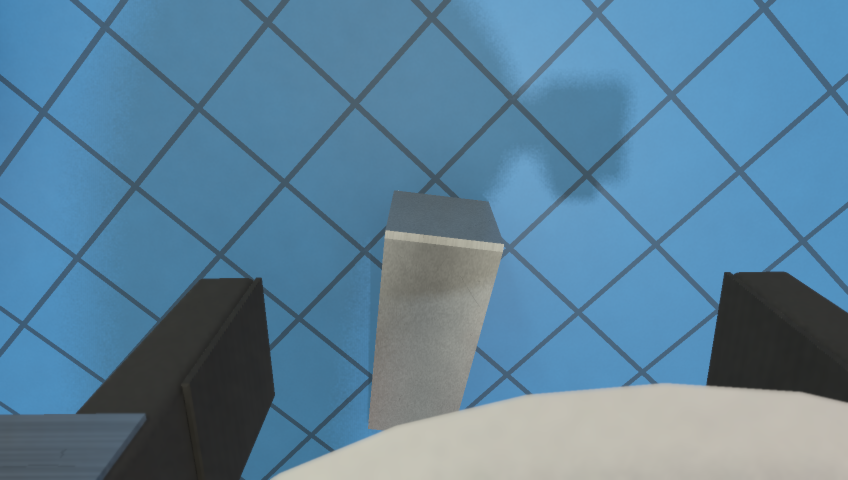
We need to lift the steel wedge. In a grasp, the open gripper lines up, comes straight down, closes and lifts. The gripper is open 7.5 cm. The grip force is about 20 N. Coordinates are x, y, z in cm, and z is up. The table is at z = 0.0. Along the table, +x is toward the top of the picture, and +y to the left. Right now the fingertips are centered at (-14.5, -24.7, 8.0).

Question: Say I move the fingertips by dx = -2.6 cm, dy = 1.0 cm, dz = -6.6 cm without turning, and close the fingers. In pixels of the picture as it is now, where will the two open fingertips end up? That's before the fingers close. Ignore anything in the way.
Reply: (299, 308) and (560, 305)

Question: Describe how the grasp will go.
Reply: It's held firmly, and lifts cleanly.

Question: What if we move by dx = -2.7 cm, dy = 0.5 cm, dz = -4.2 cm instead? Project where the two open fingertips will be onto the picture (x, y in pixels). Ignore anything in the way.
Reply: (300, 351) and (600, 347)

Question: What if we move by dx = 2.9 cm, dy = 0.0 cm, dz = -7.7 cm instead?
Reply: (330, 108) and (603, 104)
